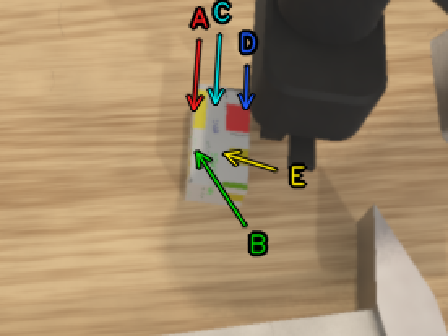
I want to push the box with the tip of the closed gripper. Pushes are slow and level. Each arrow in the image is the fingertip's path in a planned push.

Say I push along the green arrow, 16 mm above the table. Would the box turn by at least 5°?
Yes.
